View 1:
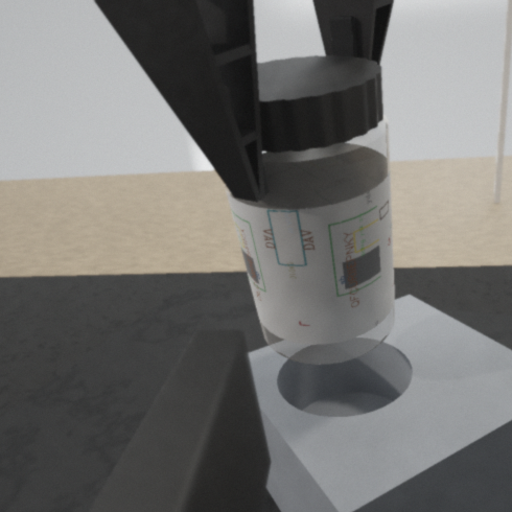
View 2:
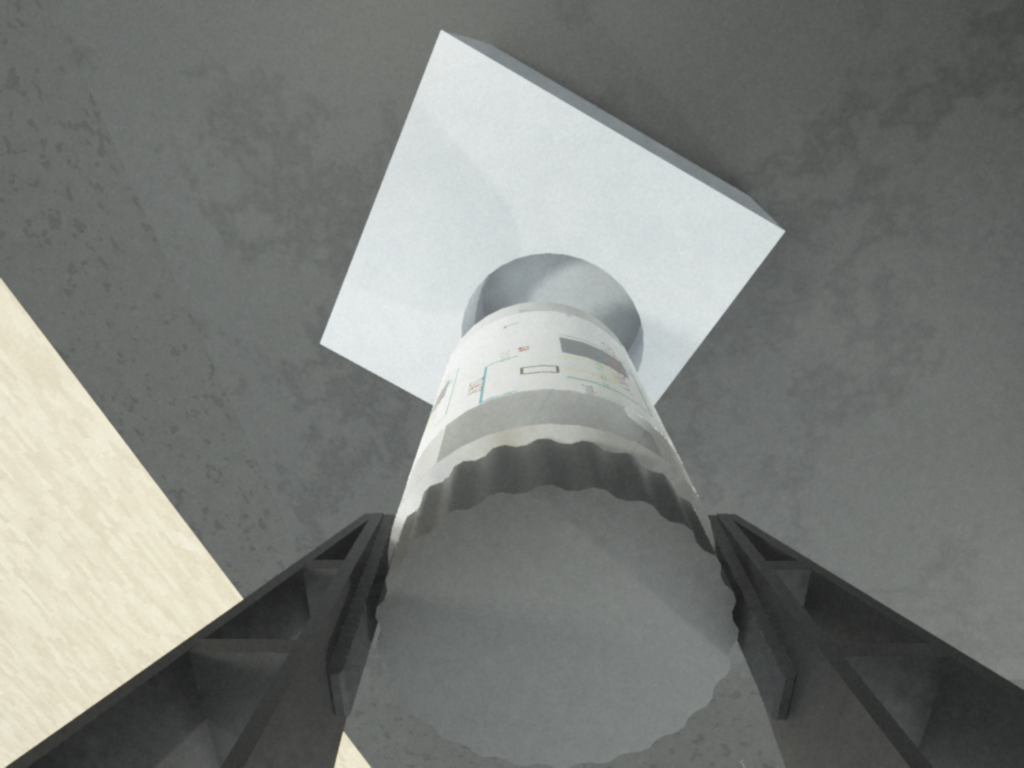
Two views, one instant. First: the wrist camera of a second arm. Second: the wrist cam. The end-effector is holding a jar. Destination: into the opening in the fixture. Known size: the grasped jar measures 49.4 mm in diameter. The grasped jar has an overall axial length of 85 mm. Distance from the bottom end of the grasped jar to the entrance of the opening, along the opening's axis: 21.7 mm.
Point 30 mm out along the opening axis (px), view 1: (338, 304)

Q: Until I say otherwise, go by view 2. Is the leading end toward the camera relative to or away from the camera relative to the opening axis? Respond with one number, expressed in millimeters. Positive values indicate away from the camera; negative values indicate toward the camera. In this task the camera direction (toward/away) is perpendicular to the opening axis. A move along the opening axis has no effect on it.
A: 4.7

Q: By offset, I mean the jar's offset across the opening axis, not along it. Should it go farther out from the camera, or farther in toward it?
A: Farther in toward the camera, 4.7 mm.
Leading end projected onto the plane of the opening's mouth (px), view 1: (334, 369)
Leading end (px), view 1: (329, 321)
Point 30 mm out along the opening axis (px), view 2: (535, 390)

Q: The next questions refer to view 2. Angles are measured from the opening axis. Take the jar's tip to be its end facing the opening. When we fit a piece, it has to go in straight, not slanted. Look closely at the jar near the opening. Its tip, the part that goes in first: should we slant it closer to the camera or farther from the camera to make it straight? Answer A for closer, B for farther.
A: A

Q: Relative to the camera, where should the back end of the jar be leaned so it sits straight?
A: Away from the camera
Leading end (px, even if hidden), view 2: (538, 392)
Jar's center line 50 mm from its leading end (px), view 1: (311, 198)
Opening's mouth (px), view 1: (344, 372)

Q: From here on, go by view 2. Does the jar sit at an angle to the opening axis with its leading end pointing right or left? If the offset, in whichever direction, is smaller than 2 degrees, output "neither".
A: Left

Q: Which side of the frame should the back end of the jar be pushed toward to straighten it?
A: Left
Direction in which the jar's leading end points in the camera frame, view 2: [0.02, -0.36, 0.93]
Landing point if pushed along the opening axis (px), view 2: (549, 359)
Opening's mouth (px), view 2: (550, 344)
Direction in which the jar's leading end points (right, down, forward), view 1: [0.08, 0.78, 0.62]
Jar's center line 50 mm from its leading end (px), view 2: (545, 495)

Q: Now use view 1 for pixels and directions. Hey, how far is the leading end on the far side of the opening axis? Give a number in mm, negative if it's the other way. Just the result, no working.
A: 2.9

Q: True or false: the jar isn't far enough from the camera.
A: False
